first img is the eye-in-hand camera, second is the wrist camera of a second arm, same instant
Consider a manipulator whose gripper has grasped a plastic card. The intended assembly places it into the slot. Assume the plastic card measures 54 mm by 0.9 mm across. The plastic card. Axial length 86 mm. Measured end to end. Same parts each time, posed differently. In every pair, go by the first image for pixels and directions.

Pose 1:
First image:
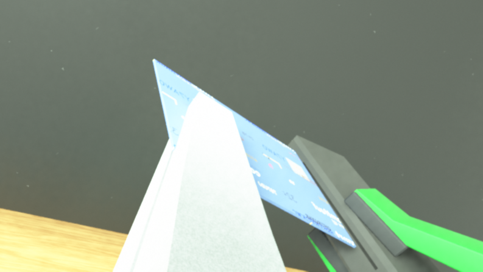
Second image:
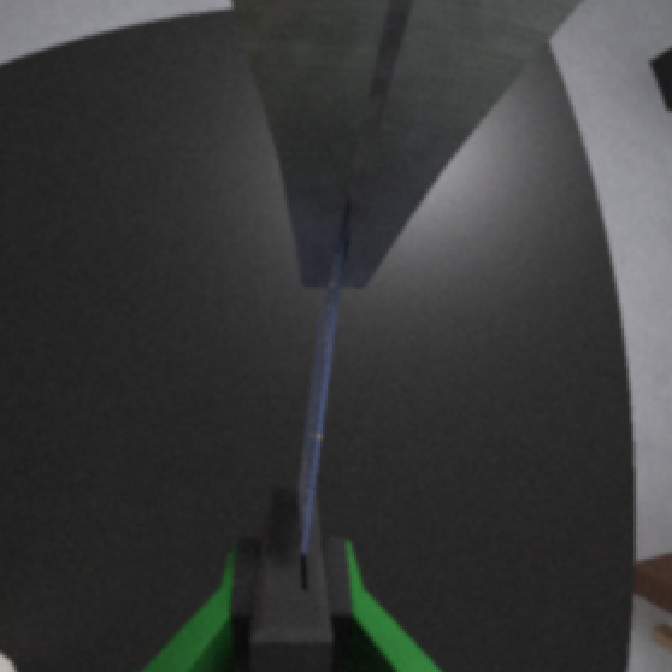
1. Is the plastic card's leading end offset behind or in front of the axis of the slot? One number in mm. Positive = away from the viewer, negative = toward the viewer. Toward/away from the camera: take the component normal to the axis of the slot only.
6.7
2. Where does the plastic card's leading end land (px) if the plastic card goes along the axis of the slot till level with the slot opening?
(323, 194)
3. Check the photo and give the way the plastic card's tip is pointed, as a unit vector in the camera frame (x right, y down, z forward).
[0.76, 0.48, 0.44]
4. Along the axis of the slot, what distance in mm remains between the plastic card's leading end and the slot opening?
2.2 mm

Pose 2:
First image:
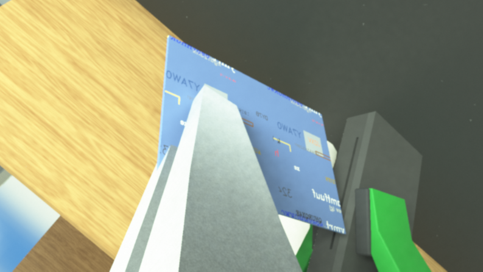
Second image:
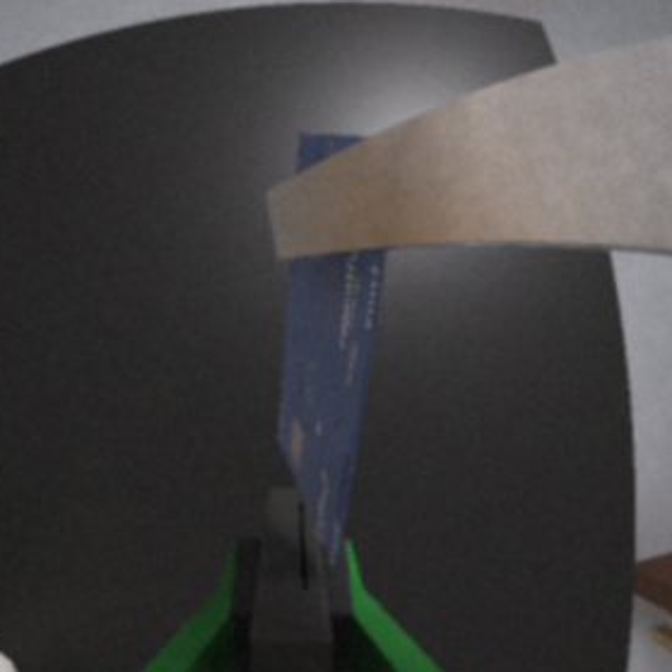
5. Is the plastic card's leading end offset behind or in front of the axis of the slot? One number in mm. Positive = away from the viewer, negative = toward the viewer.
1.8
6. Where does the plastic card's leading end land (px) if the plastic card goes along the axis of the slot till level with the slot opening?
(347, 181)
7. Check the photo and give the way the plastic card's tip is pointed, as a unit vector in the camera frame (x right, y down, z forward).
[0.81, 0.36, 0.46]
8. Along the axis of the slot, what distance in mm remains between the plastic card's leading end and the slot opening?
10.3 mm

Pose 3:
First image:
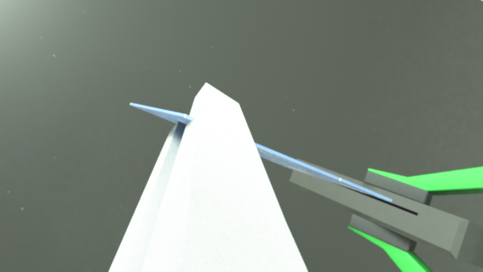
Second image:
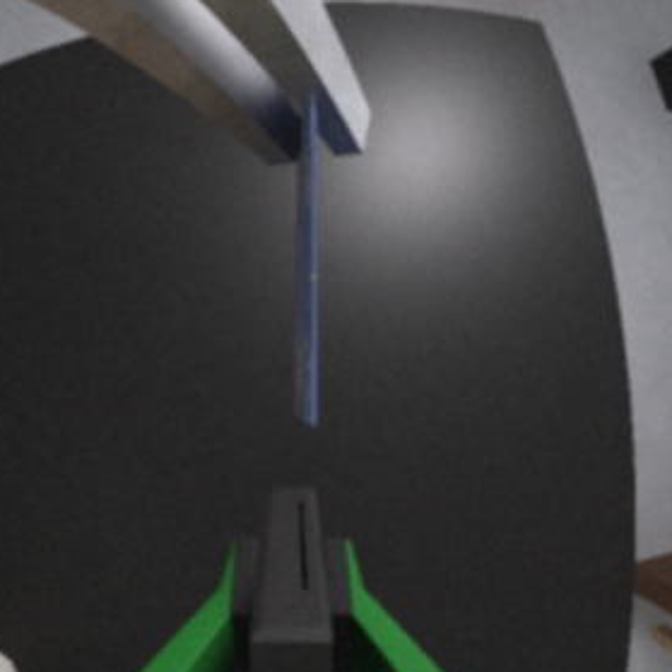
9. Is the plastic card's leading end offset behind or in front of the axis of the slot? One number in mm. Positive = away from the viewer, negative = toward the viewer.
-7.9
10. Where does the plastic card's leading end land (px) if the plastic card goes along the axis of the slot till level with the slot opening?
(374, 198)
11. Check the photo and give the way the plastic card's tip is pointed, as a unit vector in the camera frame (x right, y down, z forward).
[0.85, 0.37, 0.38]
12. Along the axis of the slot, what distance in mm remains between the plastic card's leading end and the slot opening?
32.5 mm

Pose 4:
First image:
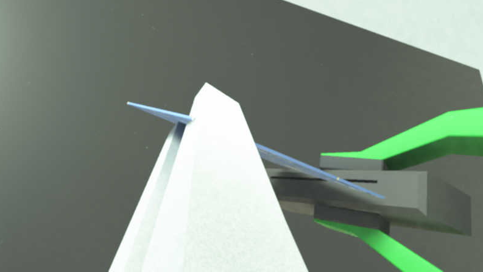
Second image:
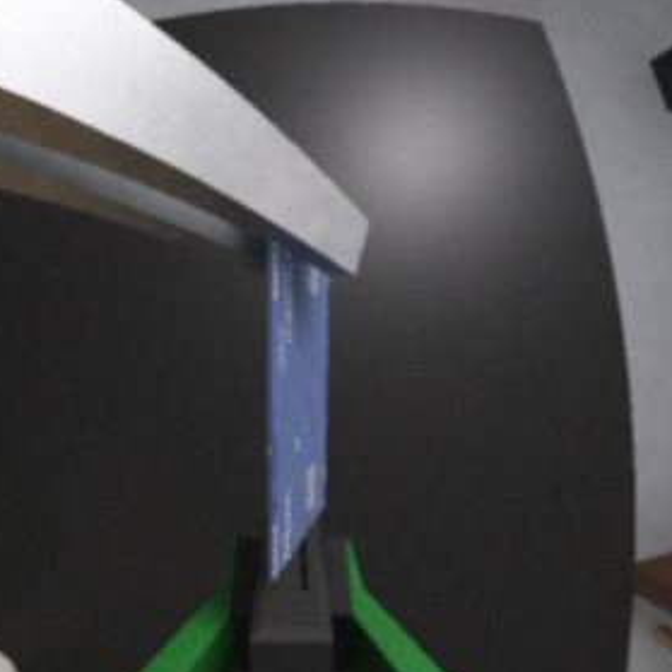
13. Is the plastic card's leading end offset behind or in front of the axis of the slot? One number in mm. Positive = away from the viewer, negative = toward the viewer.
-6.4
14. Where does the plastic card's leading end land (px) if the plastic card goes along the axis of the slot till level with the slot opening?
(329, 180)
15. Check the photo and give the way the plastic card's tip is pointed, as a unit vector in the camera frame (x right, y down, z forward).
[0.82, 0.36, 0.44]
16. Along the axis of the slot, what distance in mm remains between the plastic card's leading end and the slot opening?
2.8 mm
